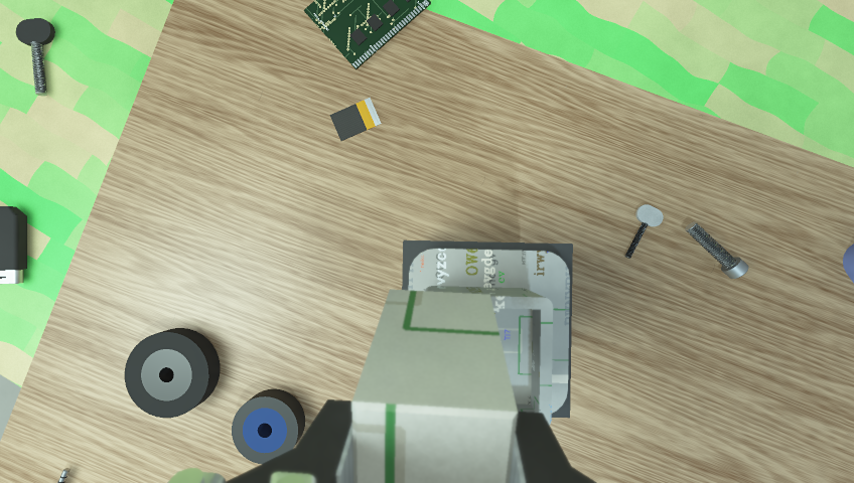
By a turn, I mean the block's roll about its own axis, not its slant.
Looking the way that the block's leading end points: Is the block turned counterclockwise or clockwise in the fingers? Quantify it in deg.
0°
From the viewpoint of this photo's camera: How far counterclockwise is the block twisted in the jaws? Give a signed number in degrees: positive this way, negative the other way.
0
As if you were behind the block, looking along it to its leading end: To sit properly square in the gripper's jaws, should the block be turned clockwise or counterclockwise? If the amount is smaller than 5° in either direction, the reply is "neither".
neither
